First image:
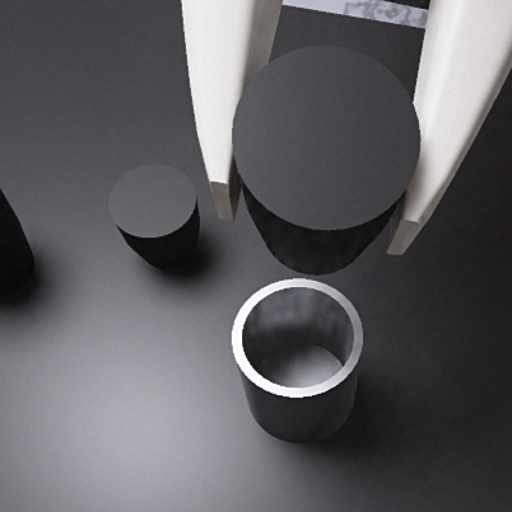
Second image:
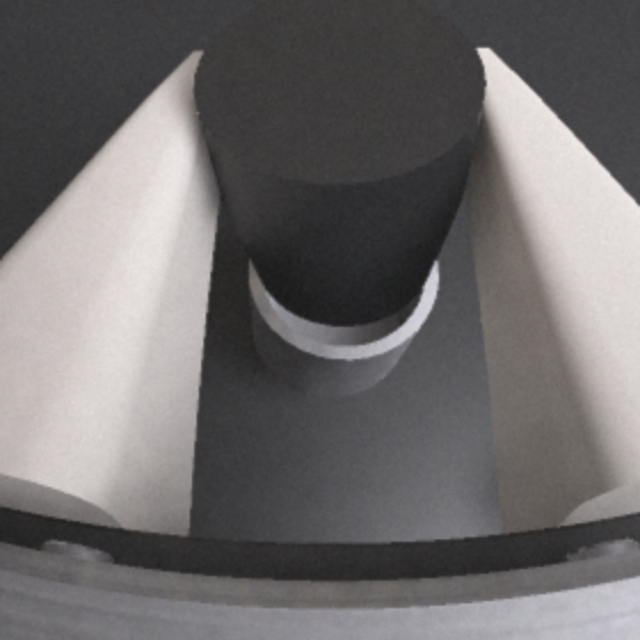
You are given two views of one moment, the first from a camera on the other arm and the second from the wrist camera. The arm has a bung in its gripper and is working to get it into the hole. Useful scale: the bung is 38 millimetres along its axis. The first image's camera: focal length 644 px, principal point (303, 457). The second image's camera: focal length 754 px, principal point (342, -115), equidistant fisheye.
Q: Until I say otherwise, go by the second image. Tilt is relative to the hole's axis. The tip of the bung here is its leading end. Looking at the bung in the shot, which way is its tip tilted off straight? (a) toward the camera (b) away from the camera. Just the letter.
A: a

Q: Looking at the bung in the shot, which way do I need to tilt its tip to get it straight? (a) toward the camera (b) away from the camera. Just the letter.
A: b

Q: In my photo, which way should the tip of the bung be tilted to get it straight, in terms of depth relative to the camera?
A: Away from the camera

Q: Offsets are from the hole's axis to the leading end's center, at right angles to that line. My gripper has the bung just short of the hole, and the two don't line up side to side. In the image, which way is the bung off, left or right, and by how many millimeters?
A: Left, 0.9 mm

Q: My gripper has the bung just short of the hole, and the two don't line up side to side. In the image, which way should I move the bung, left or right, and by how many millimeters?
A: Right, 0.9 mm

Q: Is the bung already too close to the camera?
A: Yes

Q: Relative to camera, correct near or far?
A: Far

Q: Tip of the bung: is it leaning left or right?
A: Right.
